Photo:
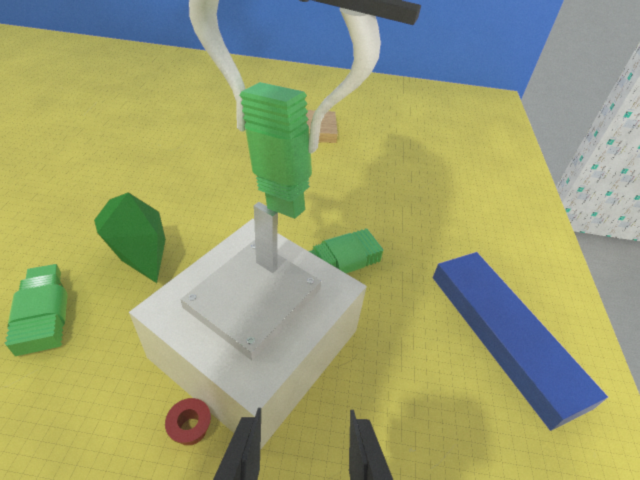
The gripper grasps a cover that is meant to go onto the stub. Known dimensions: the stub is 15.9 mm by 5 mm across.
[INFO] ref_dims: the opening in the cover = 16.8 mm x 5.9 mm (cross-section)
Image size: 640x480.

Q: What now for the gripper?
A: Tilt the cover's rear end 7° to the right and 6° toward the viewer, pivoting on its lower end. Move the cover 12.9 mm to the left and 2.0 mm away from the viewer. Then slide it straight on.
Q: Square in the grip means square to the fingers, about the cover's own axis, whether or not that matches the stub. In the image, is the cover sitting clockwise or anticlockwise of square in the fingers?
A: clockwise
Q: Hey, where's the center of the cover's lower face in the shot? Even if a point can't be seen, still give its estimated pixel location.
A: (286, 209)
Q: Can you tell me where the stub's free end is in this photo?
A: (265, 209)
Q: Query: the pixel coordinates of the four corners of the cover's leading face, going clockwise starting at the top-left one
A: (266, 208), (278, 199), (306, 209), (294, 219)
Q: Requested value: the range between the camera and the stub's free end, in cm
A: 27.8 cm
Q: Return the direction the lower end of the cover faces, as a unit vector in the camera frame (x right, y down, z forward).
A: [0.05, 0.78, 0.63]
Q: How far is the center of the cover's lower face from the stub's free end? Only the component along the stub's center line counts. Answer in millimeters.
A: 1.9 mm
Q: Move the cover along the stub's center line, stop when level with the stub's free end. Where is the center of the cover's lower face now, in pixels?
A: (286, 211)
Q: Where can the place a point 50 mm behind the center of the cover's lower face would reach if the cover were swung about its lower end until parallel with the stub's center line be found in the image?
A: (288, 141)
